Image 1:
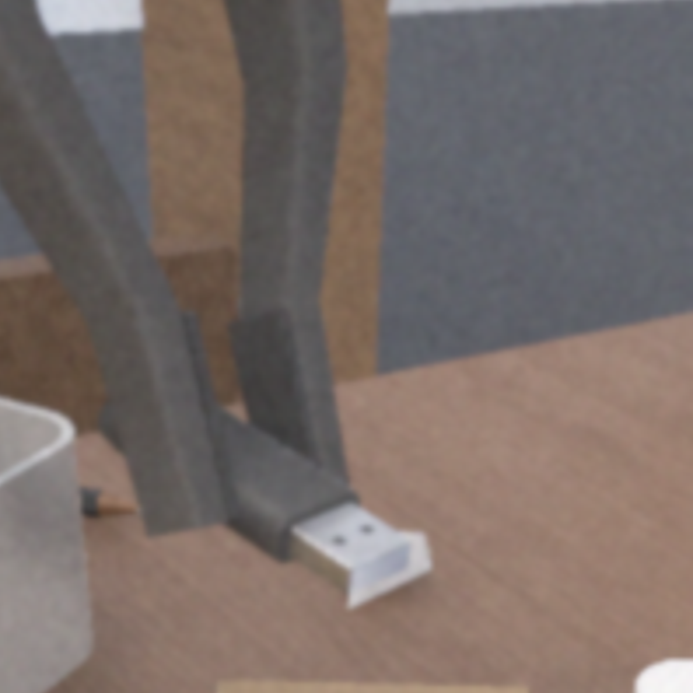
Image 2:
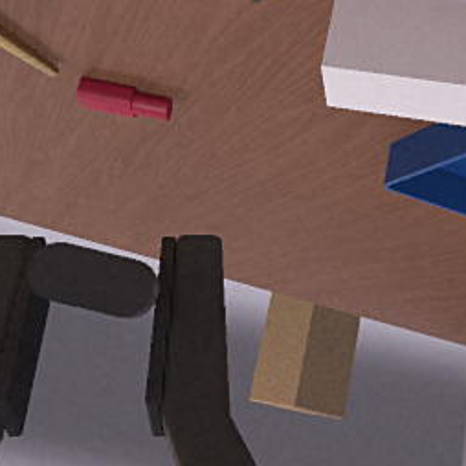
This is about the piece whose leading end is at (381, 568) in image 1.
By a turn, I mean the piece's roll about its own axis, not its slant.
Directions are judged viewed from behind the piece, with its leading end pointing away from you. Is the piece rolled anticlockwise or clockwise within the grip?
clockwise

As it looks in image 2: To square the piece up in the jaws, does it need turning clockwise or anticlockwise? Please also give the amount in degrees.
13.4° anticlockwise
